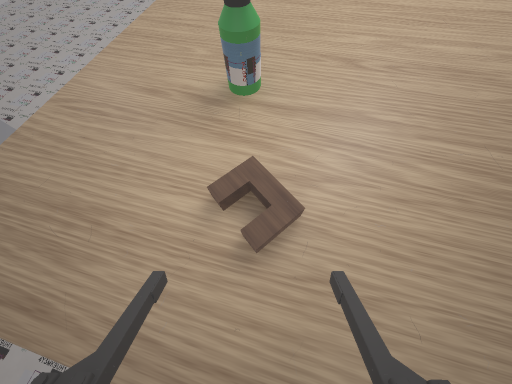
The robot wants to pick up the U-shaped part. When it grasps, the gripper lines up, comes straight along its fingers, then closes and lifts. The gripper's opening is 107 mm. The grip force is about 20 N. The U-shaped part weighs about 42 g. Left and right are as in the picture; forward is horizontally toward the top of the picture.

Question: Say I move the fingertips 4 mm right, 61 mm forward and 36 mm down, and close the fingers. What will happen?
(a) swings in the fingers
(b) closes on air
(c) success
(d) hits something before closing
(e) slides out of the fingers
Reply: c
